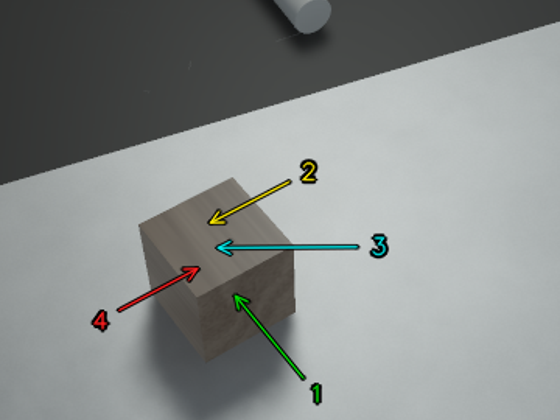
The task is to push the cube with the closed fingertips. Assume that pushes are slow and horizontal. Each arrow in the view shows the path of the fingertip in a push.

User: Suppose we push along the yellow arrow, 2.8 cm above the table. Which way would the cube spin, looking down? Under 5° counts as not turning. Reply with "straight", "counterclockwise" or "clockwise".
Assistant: counterclockwise
